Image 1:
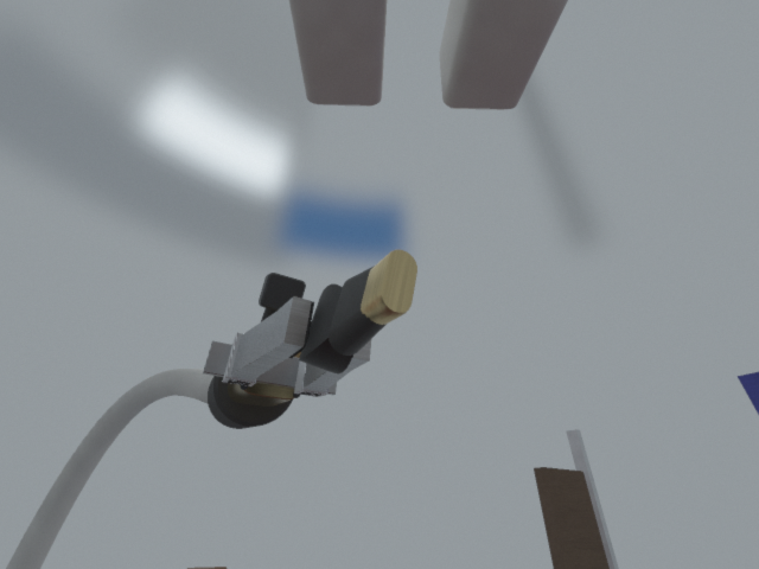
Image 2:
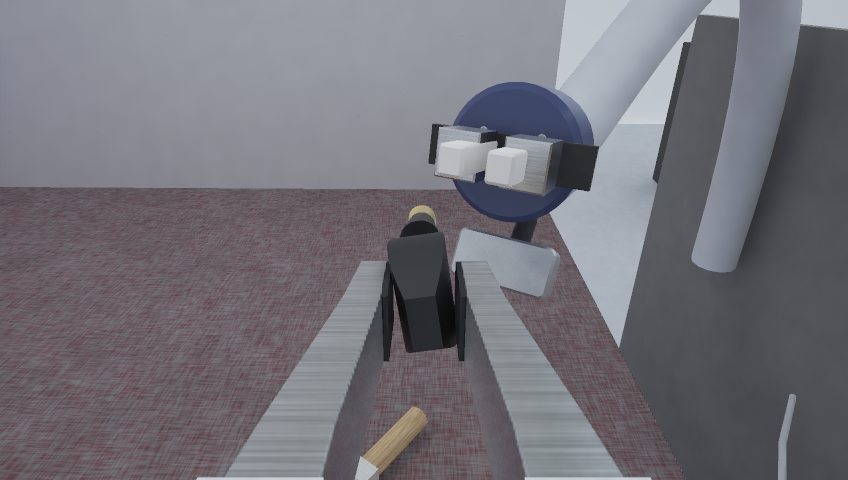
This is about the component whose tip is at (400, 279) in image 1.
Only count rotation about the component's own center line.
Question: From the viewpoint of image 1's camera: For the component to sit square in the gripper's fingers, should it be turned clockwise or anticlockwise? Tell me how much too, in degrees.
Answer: 8.5 degrees anticlockwise

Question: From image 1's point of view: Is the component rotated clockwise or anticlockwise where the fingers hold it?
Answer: Clockwise

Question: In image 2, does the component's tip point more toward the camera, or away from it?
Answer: Away

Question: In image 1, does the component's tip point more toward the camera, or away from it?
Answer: Toward

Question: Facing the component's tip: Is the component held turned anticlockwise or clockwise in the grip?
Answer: Clockwise
